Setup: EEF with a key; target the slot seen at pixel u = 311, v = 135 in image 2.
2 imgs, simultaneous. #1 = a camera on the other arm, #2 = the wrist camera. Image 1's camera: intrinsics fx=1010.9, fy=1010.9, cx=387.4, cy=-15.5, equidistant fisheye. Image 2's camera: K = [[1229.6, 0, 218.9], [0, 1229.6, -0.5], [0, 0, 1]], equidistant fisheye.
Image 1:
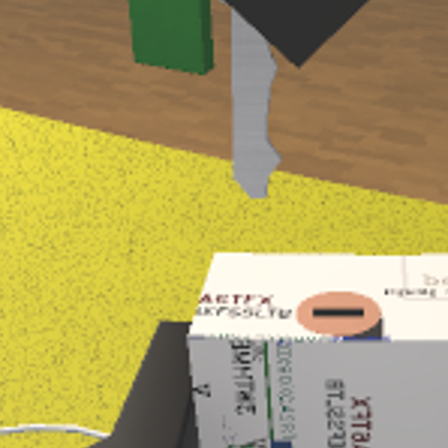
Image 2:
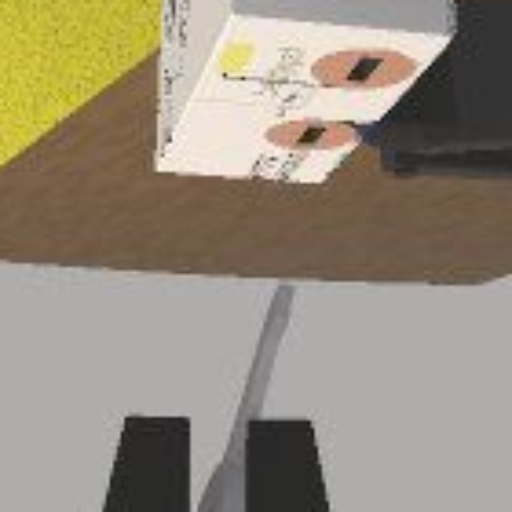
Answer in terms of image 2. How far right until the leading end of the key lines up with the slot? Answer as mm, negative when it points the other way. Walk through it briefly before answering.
Tip at (287,285), slot at (311,135)
Gap along the axis ≈ 19.7 mm
Pushed straight in, it lands at (287,159)
Its miss has a component of 24.3 px left
Scale that way ≈ 6.77 px/mm
Offset = 24.3 / 6.77 = 3.6 mm
So: 3.6
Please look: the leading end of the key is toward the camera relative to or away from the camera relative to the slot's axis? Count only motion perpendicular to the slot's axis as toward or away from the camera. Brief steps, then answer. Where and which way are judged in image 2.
Image 2: tip at (287,285), slot at (311,135)
Image 1: tip at (258,196), slot at (338,313)
Let g be the gap along the axis, d the offset away from image 2's camera, and s the offset to the right in image 2
s ≈ -3.6 mm
In image 2 it looks 22.2 mm out along the axis: 0.94 g + 0.33 d = 22.2
In image 1 it looks -11.4 mm across the axis (right is positive): -0.98 d + 0.2 s = -11.4
Solving: g = 19.8 mm, d = 10.9 mm
So: Away
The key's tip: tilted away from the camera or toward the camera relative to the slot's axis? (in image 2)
Away
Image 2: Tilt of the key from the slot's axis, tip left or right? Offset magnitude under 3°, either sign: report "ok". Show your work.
Tip at (287,285)
30 mm back along its center line: (229,480)
If it were straight, that would be at (286,489)
The difference has a component of 56.7 px left
At about 7.13 px/mm, that's 56.7 / 7.13 = 8.0 mm
Its tail end leans asin(8.0 / 30) = 15° that way, so its tip points right
So: Right
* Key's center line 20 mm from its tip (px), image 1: (257,62)
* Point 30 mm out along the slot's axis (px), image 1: (334,134)
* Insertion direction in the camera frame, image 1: [0.00, 0.97, 0.23]
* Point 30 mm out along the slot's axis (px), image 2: (312,341)
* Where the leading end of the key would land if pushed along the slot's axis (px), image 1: (265,309)
